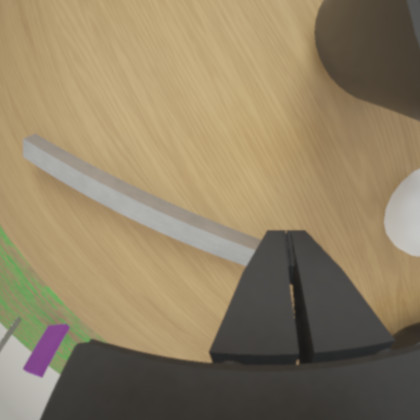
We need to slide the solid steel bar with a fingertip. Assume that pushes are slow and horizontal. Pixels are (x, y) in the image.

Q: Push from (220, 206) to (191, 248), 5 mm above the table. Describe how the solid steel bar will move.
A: It slides, and turns clockwise by about 20° (seen from above).
